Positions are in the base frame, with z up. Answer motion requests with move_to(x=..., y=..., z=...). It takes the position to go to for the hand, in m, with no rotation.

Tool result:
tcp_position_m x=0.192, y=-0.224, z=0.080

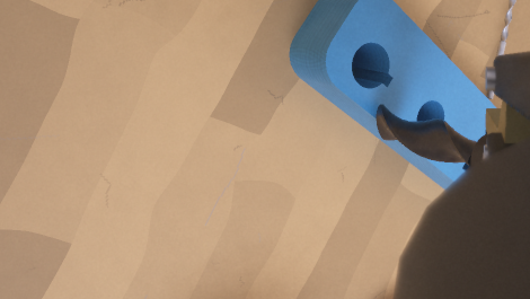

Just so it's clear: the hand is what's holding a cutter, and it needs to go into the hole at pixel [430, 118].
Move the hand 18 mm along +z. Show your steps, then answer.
Now at x=0.192, y=-0.224, z=0.080
Move by x=0.000, y=0.000, z=0.018
x: 0.192 + 0.000 = 0.192
y: -0.224 + 0.000 = -0.224
z: 0.080 + 0.018 = 0.098
=> move_to(x=0.192, y=-0.224, z=0.098)
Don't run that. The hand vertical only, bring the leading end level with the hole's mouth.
move_to(x=0.192, y=-0.224, z=0.078)
